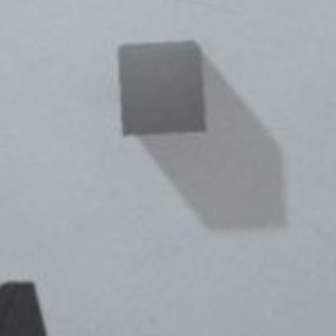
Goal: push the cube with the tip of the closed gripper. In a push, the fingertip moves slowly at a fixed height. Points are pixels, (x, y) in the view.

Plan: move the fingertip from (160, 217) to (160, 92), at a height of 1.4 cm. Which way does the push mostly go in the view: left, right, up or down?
up

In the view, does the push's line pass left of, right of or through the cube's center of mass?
Through it

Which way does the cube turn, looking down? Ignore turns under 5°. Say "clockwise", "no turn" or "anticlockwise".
no turn
